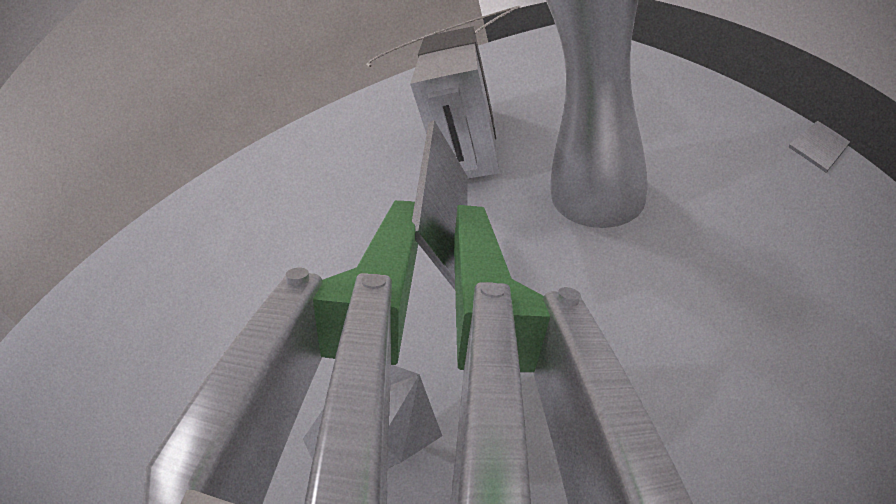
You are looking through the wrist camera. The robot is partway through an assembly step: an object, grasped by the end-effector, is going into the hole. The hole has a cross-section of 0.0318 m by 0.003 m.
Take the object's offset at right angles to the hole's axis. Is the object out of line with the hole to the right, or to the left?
left
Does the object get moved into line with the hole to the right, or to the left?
right
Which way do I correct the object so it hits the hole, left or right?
right
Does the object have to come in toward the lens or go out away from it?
out
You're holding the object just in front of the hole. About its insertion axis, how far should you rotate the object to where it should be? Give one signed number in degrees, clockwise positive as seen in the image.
+13°
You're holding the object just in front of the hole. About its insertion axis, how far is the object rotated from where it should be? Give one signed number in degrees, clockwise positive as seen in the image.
-13°
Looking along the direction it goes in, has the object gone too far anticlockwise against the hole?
Yes
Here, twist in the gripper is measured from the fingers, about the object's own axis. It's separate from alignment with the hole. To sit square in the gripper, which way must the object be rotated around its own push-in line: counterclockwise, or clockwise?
It must be rotated clockwise, by 31 degrees.
